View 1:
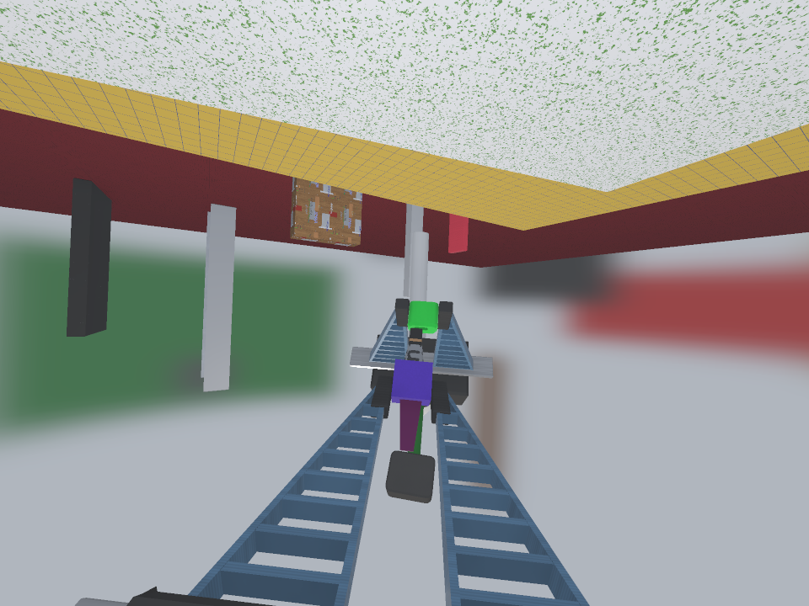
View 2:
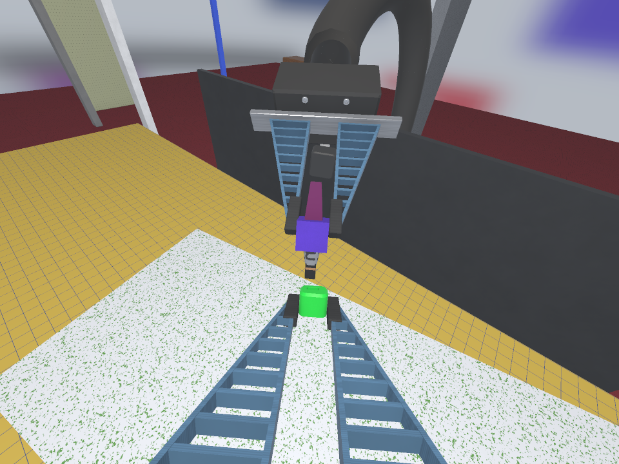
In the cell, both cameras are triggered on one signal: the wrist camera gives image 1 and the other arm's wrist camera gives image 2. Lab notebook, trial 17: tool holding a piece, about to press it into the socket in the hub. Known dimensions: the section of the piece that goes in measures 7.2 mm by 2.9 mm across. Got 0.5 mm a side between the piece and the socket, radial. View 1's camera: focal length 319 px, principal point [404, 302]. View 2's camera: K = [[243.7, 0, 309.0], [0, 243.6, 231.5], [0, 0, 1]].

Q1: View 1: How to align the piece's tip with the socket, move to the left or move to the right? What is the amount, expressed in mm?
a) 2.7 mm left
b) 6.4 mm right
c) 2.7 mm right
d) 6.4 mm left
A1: c
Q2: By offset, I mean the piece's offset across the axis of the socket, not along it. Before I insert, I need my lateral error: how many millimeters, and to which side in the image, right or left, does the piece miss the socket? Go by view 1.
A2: 2.7 mm, left
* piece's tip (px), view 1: [416, 329]
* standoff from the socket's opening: 3.8 mm
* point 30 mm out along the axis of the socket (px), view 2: [316, 245]
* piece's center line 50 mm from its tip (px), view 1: [409, 419]
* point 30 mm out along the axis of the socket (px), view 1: [417, 377]
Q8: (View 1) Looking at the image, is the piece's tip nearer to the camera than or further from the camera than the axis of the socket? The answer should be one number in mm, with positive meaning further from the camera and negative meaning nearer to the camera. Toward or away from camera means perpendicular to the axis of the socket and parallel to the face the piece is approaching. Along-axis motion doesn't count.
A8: -7.5
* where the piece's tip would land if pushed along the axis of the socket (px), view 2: [309, 283]
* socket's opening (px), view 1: [421, 328]
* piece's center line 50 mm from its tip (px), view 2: [314, 205]
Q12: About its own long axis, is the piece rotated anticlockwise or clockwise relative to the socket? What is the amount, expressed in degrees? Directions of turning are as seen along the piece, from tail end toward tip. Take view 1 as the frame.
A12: Hard to tell from this view: probably between 30° clockwise and 8° anticlockwise. I'd look again from closer, or from another side.
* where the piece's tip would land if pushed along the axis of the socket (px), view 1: [416, 323]
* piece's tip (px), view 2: [309, 278]
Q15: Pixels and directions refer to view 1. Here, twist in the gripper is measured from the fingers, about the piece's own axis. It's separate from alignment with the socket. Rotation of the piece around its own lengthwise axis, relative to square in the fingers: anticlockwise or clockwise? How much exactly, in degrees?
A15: Hard to tell from this view: somewhere between 26° clockwise and 12° anticlockwise. I'd look again from closer, or from another side.
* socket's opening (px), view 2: [312, 288]
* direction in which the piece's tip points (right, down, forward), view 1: [0.09, -0.88, 0.47]
